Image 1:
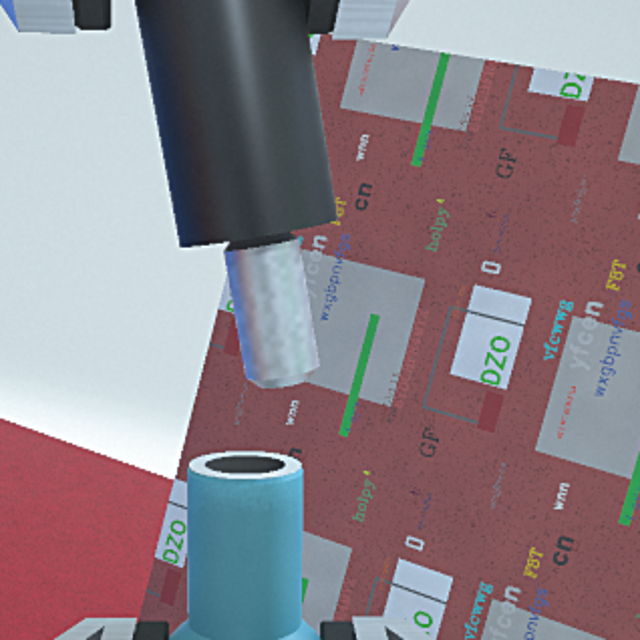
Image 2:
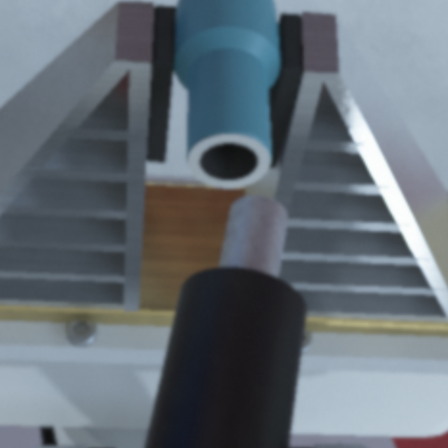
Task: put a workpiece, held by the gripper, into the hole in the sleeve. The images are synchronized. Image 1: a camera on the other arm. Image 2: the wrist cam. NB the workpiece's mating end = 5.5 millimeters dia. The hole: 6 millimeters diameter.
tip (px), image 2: (260,207)
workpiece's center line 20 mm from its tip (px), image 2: (226,394)
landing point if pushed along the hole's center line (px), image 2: (258,158)
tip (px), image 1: (284,381)
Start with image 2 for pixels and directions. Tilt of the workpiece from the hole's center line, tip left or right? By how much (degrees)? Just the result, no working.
right, 10 degrees
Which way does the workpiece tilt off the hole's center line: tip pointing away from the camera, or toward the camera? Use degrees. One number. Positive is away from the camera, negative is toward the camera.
0
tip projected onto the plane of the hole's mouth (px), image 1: (283,462)
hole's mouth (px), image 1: (245,464)
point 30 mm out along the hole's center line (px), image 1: (246,44)
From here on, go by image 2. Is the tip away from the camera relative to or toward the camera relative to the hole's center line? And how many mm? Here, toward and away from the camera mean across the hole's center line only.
0 mm
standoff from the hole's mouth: 6 mm
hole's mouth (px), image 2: (228,161)
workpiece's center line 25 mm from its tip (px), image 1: (224,33)
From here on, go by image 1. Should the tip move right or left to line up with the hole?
left
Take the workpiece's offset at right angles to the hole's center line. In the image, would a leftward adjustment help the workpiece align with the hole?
Yes
